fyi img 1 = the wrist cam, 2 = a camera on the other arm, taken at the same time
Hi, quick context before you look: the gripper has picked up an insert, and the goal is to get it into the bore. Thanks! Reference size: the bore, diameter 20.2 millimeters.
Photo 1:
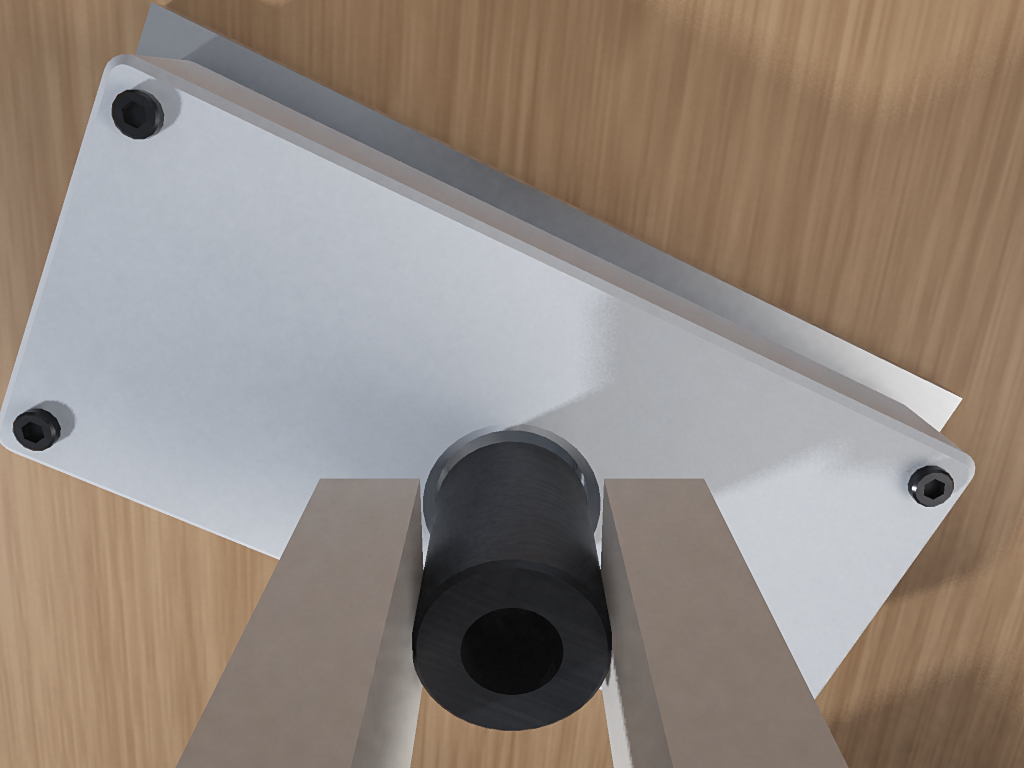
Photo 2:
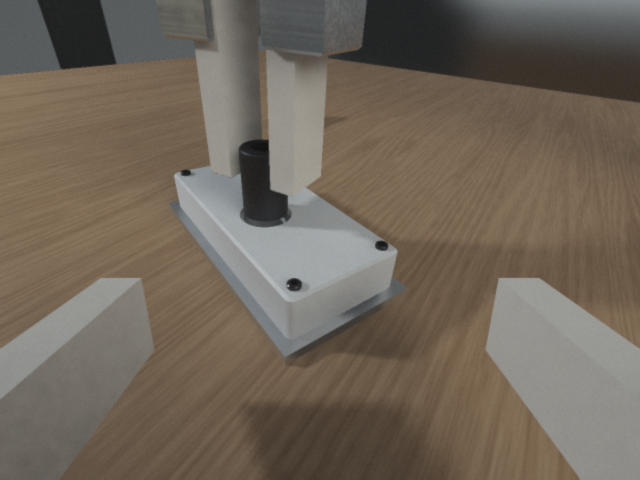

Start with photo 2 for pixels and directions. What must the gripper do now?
It's lined up and straight, so guide it straight in.
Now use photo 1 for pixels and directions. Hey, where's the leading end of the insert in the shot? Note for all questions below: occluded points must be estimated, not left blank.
(512, 512)
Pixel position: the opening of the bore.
(511, 506)
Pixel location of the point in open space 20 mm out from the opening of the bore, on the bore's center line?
(511, 590)
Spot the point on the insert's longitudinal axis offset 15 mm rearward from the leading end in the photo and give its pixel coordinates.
(512, 574)
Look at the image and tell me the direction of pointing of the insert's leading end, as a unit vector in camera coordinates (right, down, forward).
[0.00, -0.32, 0.95]
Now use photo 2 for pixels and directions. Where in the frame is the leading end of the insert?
(265, 210)
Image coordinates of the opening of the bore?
(265, 213)
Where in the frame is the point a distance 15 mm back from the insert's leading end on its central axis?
(264, 179)
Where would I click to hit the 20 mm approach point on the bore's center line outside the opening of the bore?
(264, 172)
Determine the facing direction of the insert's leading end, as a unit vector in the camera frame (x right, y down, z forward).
[-0.05, 0.82, 0.57]
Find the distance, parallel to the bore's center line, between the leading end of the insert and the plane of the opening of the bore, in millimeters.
2 mm
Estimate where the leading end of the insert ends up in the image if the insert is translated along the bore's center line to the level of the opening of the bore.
(266, 213)
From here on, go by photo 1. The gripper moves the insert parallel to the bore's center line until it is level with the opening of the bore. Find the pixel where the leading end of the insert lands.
(512, 506)
